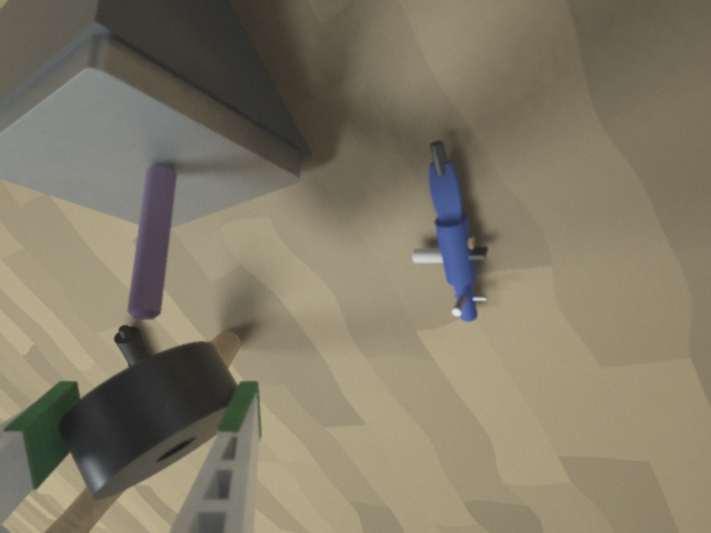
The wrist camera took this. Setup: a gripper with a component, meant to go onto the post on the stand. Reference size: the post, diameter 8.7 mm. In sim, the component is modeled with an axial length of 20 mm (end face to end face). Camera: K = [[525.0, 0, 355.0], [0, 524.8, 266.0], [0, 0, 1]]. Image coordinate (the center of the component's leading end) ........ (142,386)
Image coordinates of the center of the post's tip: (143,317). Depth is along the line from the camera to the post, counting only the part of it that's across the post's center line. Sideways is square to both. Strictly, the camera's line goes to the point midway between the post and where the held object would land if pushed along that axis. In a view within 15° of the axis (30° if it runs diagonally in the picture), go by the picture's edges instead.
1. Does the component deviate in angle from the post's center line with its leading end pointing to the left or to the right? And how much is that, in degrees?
left, 31.6°

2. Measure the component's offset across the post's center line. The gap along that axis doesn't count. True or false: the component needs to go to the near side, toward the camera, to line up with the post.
True

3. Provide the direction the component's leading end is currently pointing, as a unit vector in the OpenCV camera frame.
[-0.56, -0.79, 0.25]

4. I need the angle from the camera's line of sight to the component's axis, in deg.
74.6°

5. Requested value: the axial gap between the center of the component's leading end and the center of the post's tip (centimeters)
1.8 cm

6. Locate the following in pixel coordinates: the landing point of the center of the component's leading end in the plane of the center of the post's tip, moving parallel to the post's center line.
(150,321)
